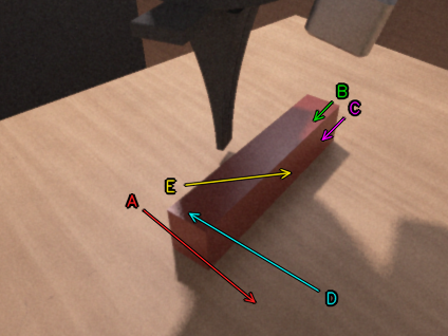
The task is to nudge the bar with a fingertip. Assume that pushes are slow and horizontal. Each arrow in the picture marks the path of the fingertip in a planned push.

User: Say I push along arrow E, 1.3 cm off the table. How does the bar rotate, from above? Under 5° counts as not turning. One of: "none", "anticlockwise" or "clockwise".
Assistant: anticlockwise
